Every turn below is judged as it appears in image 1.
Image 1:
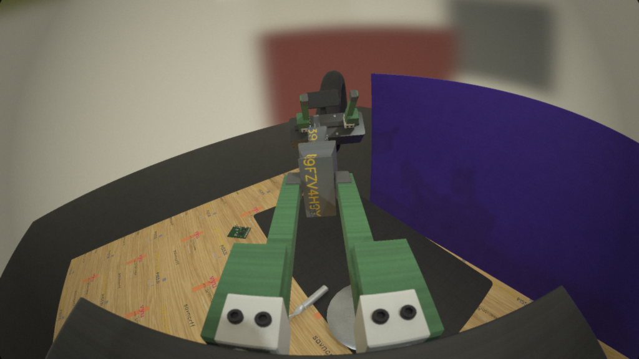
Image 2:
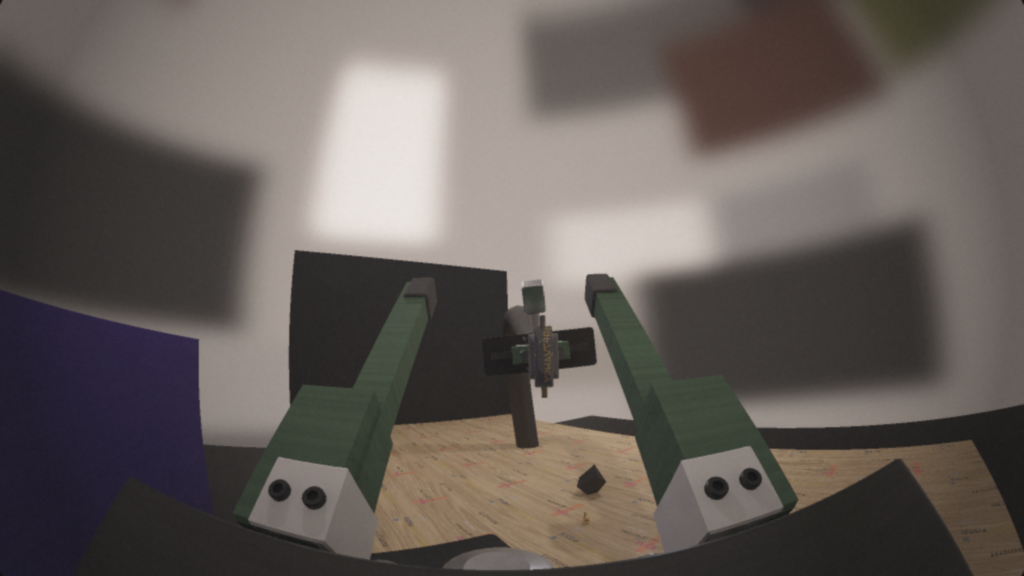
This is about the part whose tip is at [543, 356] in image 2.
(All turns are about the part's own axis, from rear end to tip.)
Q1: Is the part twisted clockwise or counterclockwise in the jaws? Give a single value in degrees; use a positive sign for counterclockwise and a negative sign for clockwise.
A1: 4.3
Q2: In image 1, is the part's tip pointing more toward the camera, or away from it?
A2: away
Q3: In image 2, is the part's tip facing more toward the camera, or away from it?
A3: toward
